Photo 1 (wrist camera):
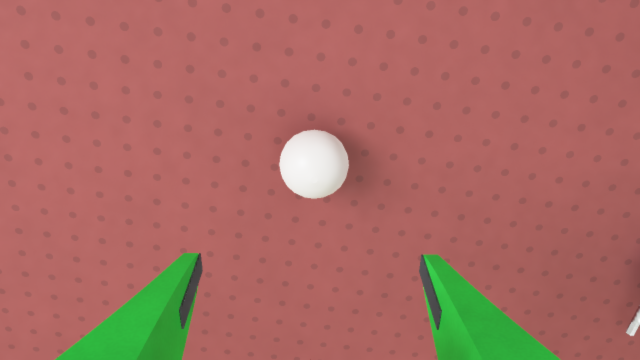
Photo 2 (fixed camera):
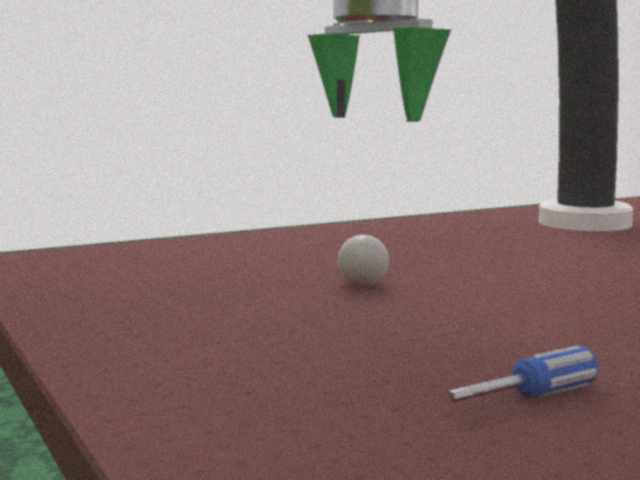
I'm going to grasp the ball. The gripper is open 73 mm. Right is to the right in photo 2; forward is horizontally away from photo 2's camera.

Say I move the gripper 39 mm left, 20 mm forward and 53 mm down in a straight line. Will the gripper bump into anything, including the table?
No.
